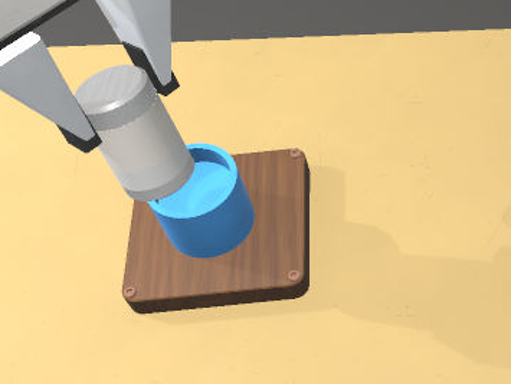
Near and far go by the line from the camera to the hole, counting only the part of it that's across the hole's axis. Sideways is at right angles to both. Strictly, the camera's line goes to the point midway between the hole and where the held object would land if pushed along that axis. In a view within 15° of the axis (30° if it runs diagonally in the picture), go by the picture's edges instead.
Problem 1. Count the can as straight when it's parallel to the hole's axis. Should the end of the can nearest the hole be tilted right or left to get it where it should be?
left
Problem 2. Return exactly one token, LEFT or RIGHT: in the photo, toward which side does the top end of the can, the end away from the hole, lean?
LEFT
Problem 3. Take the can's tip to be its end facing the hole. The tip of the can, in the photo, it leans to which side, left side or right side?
right
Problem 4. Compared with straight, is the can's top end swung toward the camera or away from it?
The top end is swung away from the camera.
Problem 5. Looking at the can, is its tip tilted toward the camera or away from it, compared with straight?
toward
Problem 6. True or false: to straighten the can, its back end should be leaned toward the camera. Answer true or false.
true
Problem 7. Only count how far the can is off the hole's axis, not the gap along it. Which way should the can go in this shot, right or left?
It should go right.
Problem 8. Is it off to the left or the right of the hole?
left
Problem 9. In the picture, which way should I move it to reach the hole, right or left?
right
